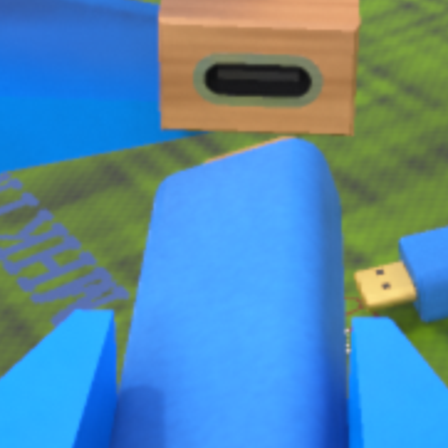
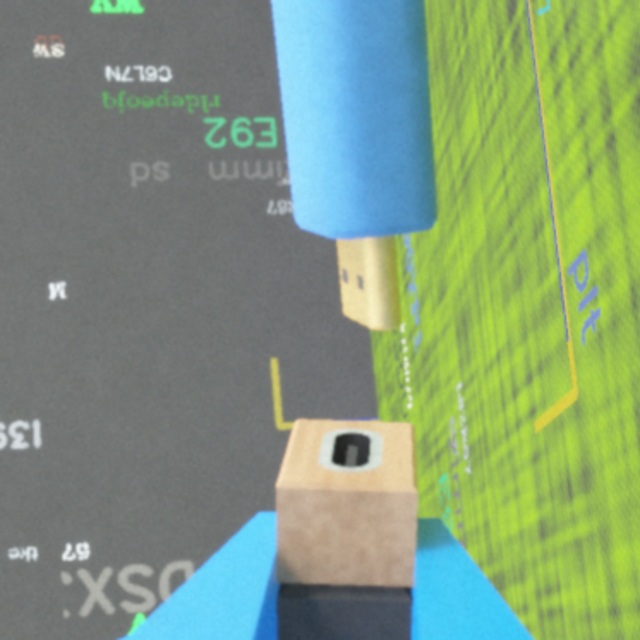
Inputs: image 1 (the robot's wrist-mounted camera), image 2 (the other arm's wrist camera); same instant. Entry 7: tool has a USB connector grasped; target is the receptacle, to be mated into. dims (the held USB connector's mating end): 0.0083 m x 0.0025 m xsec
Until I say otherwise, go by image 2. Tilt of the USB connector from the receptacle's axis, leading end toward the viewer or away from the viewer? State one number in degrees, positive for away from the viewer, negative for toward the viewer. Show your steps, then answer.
If it were straight, the USB connector would be seen about 78° from end-on
It's seen about 79° from end-on
Its back end leans 79 - 78 = 1° away from the viewer, so its leading end points toward the viewer
Answer: -1

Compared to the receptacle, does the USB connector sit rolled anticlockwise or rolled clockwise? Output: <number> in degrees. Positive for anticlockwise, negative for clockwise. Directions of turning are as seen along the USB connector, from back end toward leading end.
21

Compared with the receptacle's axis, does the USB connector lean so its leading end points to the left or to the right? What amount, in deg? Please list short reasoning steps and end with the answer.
Leading end at (372, 321)
20 mm back along its center line: (348, 36)
If it were straight, that would be at (379, 35)
The difference has a component of 31.2 px to the left
At about 14.44 px/mm, that's 31.2 / 14.44 = 2.2 mm
Its back end leans asin(2.2 / 20) = 6° that way, so its leading end points to the right
Answer: right, 6°

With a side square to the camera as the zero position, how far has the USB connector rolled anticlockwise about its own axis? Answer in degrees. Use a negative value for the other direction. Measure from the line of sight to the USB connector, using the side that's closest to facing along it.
18

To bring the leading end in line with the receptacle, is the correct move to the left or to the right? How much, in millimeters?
left, 1.4 mm

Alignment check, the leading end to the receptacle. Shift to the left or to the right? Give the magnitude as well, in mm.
left, 1.4 mm
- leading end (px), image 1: (251, 160)
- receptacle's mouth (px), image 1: (257, 80)
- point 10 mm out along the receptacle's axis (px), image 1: (252, 142)
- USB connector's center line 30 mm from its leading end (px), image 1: (236, 368)
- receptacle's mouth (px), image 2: (351, 449)
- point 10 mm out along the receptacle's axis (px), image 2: (354, 325)
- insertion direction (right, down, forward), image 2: [-0.04, 0.93, 0.37]
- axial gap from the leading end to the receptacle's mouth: 10.4 mm
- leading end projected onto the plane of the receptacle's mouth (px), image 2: (368, 450)
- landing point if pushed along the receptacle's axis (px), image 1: (256, 95)

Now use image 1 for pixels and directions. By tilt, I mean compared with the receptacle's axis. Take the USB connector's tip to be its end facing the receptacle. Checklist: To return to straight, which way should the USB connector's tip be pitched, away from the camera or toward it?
The tip should be pitched 6° toward the camera.

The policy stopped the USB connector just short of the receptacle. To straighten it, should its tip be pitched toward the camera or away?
Its tip should be pitched toward the camera.
